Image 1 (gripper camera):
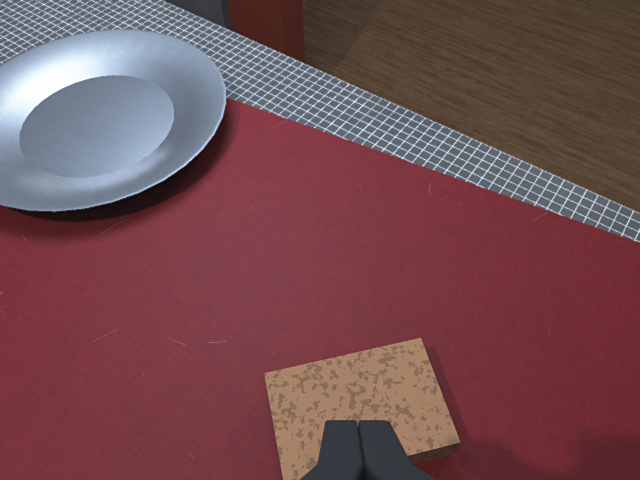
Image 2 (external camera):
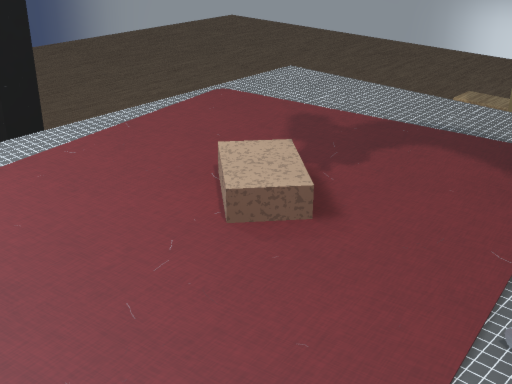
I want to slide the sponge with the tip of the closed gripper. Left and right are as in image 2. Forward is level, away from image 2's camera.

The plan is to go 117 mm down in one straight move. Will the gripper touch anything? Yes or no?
No
